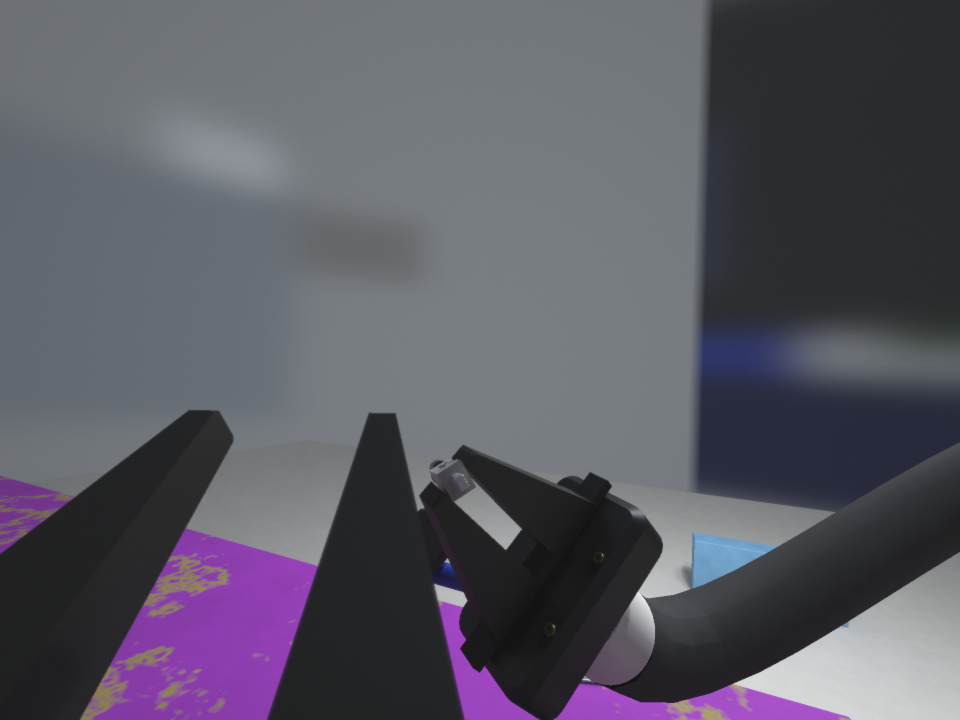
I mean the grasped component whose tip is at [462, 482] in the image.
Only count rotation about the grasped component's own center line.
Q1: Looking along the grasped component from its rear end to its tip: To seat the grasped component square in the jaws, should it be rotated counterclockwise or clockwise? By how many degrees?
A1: clockwise, 17°

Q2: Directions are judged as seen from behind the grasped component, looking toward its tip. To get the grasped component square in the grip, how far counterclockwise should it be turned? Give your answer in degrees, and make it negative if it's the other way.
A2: -17
